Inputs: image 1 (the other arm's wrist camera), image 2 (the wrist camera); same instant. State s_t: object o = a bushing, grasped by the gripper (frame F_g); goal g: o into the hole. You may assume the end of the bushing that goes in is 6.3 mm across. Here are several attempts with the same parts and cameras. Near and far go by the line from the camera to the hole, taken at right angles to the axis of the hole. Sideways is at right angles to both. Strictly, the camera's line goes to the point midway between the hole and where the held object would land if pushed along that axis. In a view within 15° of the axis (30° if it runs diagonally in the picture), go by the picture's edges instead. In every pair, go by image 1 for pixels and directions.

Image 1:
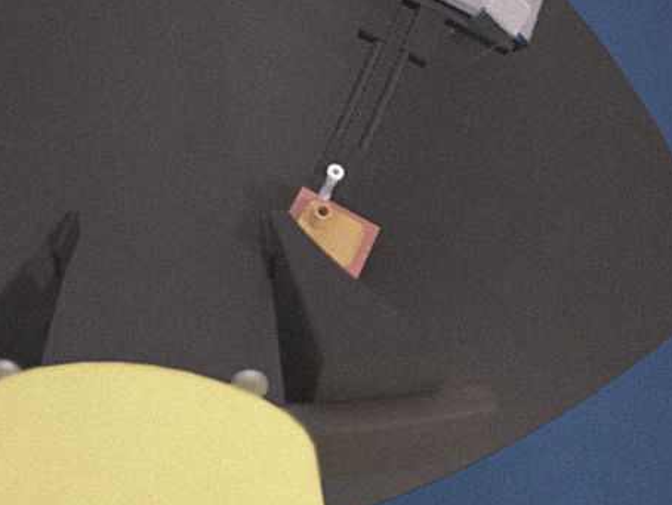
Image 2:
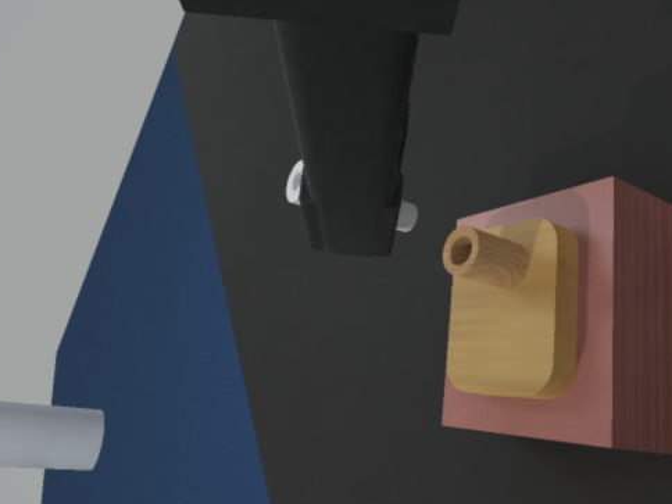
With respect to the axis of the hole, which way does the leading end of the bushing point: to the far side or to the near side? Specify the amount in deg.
Far side, 1 degree
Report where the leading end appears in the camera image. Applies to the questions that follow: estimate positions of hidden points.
(324, 195)
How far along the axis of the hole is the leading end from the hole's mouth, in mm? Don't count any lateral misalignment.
15.9 mm

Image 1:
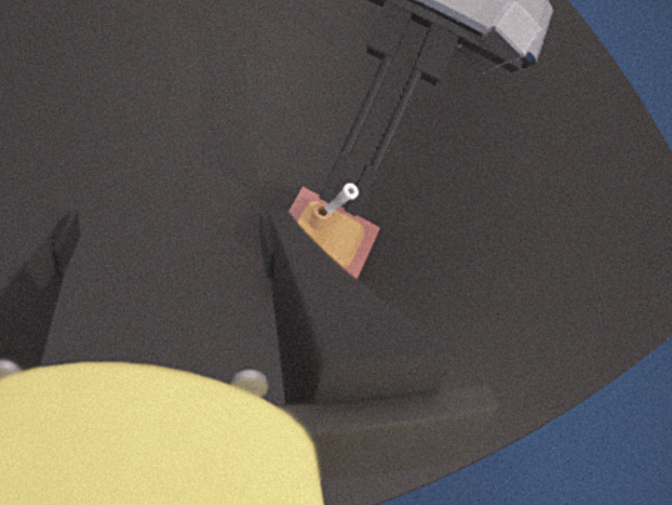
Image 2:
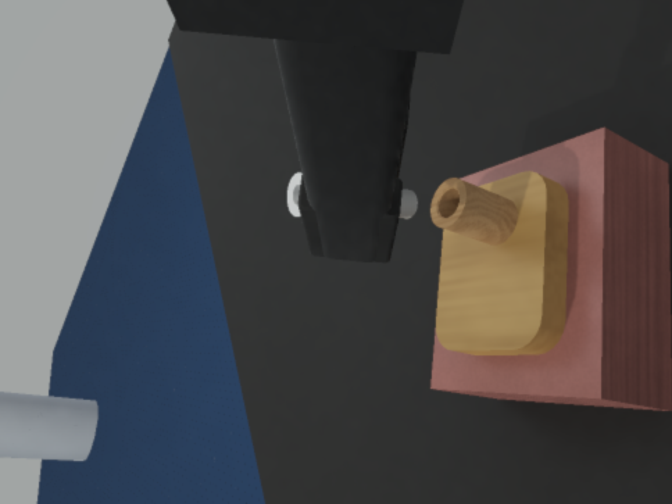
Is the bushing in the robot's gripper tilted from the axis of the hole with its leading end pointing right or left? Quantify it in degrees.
Left, 13 degrees
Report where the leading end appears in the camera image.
(329, 208)
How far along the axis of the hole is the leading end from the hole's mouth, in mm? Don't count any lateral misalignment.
9.7 mm

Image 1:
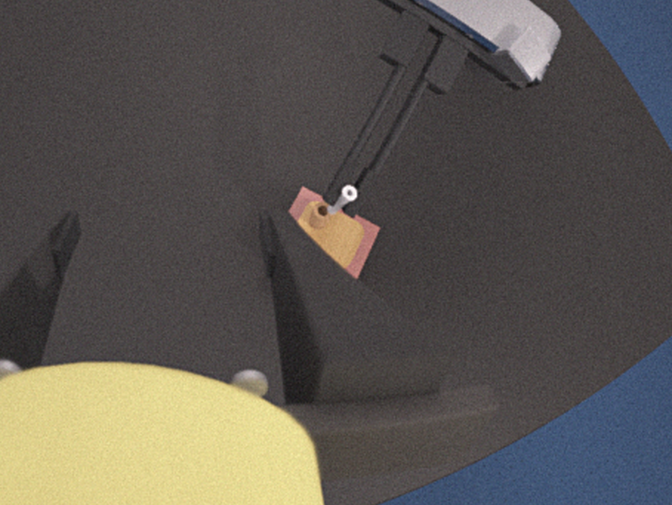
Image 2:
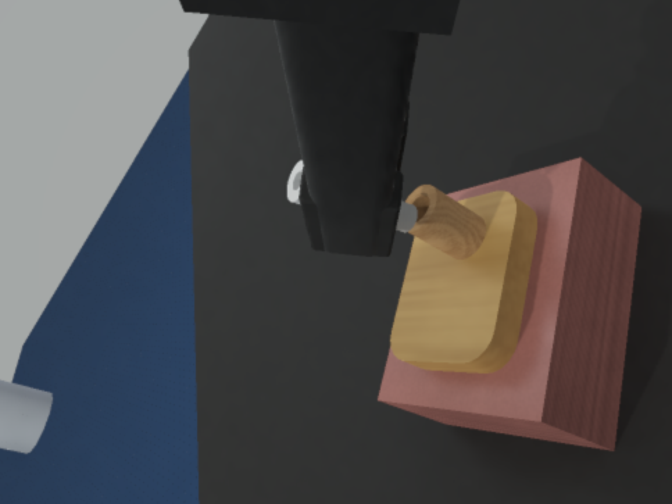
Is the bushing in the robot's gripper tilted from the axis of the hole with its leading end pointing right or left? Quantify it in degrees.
Left, 9 degrees
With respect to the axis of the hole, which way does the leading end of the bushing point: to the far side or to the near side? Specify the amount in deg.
Far side, 2 degrees
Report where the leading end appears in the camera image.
(332, 209)
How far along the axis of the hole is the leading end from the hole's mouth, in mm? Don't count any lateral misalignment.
3.3 mm

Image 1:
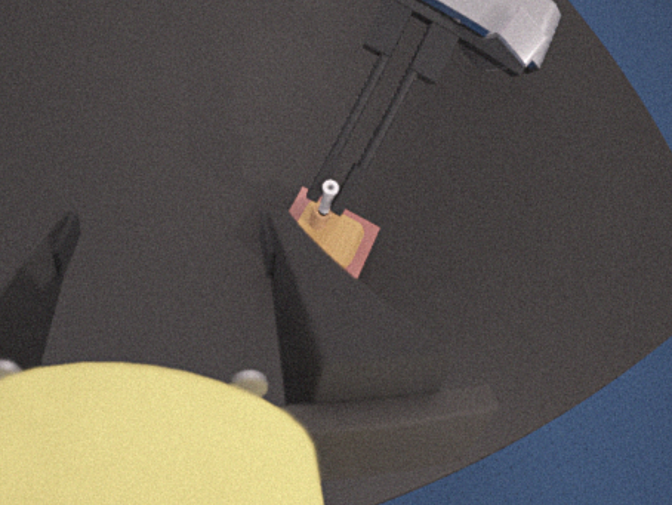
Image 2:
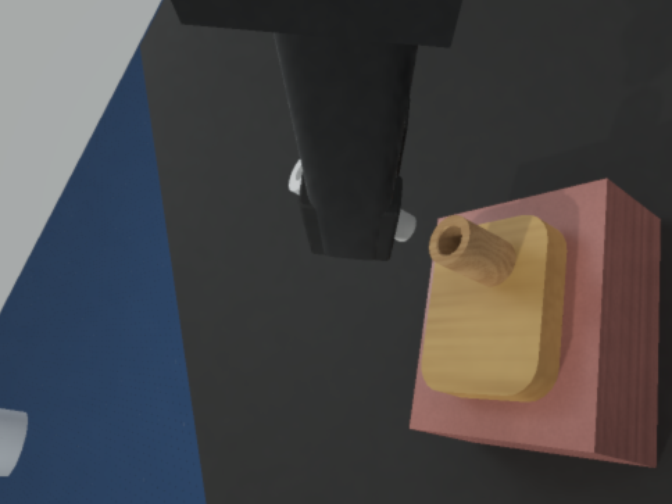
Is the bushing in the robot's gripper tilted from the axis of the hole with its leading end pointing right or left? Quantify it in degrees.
Right, 4 degrees
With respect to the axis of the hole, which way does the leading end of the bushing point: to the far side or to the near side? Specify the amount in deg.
Far side, 4 degrees
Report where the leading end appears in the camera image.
(324, 208)
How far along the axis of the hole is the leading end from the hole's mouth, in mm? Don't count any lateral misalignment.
9.4 mm

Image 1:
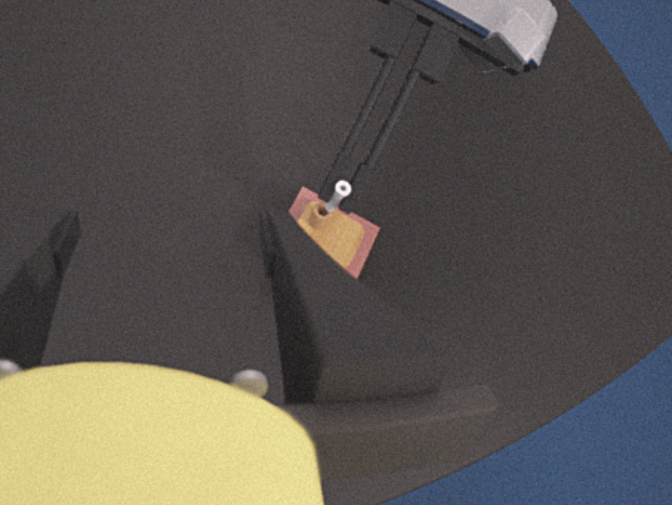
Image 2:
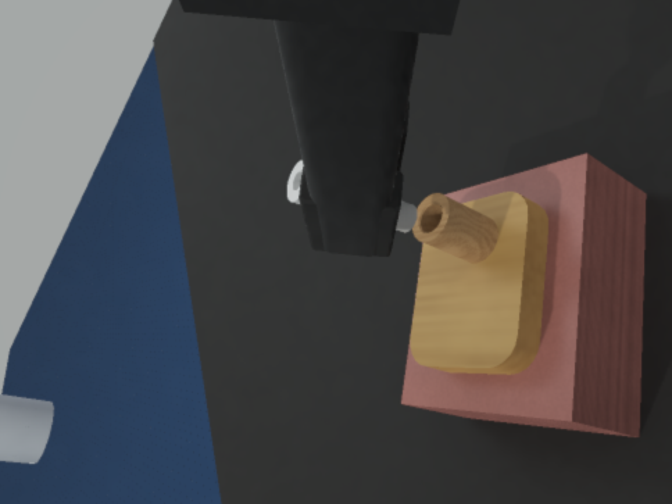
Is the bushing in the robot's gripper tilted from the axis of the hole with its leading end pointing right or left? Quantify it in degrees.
Left, 3 degrees
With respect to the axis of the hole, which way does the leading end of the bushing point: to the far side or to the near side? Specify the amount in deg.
Far side, 3 degrees
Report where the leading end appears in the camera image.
(330, 206)
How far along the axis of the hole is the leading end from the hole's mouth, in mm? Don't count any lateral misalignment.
6.9 mm

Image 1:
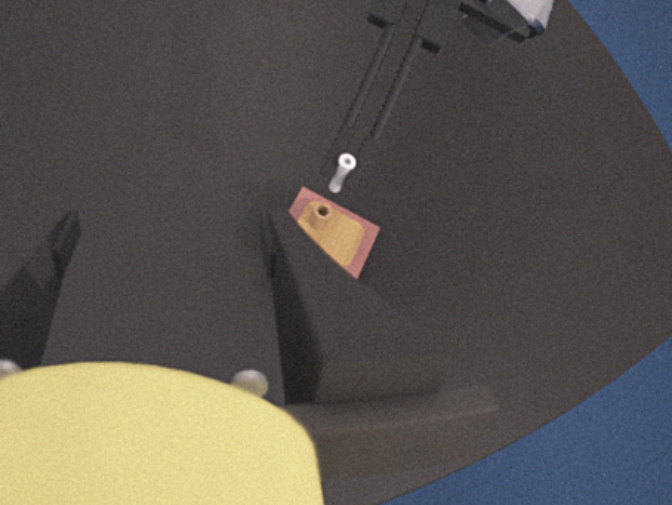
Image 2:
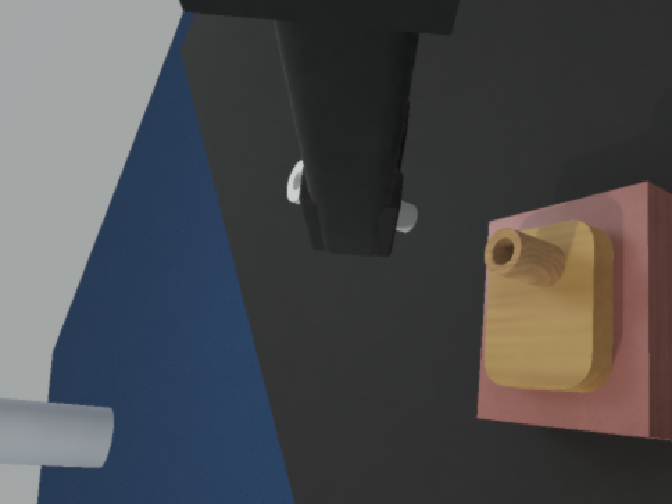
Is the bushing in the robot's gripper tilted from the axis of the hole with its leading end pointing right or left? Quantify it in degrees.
0 degrees
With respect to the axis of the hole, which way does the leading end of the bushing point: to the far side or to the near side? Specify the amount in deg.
0 degrees
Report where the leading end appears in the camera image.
(334, 187)
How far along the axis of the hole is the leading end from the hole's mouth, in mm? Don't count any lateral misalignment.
29.5 mm
